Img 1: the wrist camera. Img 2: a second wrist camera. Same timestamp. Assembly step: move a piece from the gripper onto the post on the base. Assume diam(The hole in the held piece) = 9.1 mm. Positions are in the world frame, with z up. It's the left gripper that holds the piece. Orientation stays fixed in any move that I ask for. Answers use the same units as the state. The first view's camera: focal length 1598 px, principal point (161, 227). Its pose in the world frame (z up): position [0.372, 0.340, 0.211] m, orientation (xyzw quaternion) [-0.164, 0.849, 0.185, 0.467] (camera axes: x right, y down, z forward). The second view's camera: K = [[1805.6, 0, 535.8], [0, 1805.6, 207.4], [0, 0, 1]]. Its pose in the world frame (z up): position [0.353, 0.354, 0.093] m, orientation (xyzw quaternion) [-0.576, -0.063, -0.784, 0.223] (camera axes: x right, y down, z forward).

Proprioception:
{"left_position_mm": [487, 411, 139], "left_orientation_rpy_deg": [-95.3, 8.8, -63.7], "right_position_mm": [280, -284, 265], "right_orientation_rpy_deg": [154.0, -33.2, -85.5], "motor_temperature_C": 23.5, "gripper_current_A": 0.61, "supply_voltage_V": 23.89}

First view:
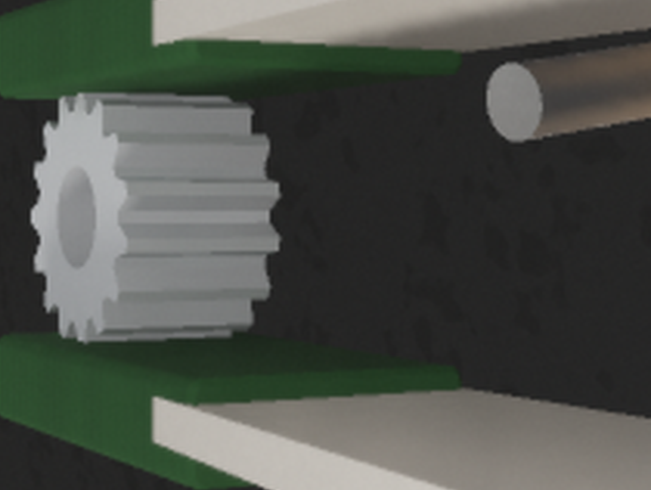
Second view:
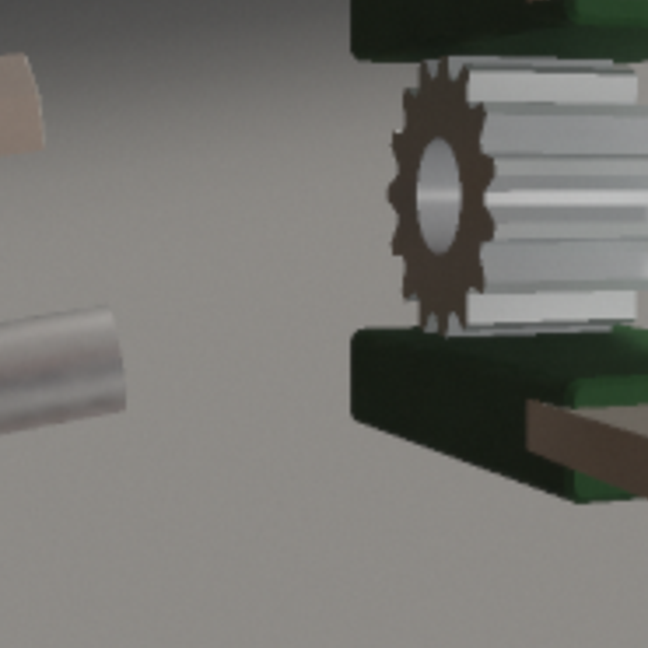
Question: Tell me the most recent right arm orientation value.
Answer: [154.0, -33.2, -85.5]

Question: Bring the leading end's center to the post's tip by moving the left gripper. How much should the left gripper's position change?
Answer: [-7, -11, -27]

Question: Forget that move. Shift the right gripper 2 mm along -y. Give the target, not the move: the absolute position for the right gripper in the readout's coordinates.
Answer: [280, -286, 265]
